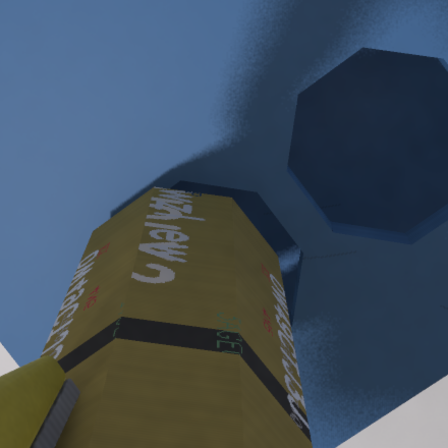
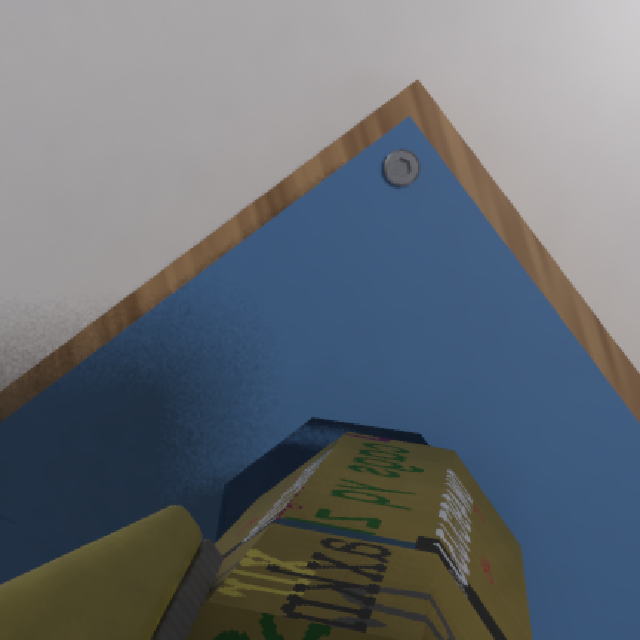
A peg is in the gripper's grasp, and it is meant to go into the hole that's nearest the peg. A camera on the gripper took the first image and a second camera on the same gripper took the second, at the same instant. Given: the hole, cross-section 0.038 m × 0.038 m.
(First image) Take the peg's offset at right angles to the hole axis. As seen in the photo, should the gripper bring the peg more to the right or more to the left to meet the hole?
It should bring it more to the right.
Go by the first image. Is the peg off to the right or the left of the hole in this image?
The left
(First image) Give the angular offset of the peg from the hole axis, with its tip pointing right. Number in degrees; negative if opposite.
-5
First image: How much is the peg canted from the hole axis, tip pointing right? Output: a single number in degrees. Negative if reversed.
-5
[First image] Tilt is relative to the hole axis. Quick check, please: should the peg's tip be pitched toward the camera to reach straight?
No
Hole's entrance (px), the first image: (206, 275)
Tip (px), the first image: (180, 279)
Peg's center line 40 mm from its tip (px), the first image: (165, 414)
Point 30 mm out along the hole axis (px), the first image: (190, 348)
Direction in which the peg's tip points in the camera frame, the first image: [0.01, -0.18, 0.98]
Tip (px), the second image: (379, 580)
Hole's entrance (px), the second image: (346, 561)
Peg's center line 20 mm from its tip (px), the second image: (362, 632)
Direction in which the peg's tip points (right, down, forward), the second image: [0.07, 0.18, 0.98]
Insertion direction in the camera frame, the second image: [0.00, 0.10, 1.00]
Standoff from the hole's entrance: 4 mm
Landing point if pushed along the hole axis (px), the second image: (380, 568)
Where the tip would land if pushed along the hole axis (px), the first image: (183, 270)
